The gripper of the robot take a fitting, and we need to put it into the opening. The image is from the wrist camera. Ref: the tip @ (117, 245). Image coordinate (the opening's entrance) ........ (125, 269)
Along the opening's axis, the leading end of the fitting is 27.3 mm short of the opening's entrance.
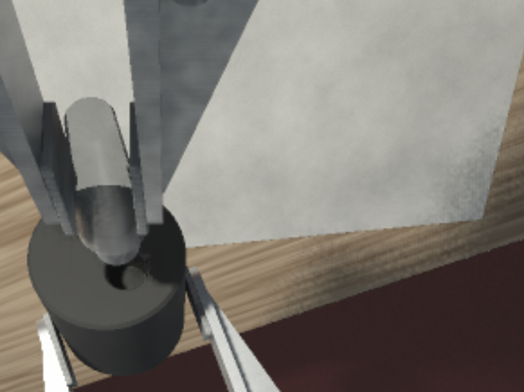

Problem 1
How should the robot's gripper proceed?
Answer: Shift the fitting 0.10 cm to the right and 0.52 cm away from the viewer. Then push it straight in.
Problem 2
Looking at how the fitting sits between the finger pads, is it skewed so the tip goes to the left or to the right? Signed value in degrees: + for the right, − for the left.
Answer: 0
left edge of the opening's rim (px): (105, 273)
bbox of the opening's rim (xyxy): [104, 250, 146, 289]
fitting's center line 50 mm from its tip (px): (90, 122)
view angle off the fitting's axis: 27 degrees
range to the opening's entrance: 19.0 cm
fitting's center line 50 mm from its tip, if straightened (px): (90, 122)
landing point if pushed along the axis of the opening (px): (125, 285)
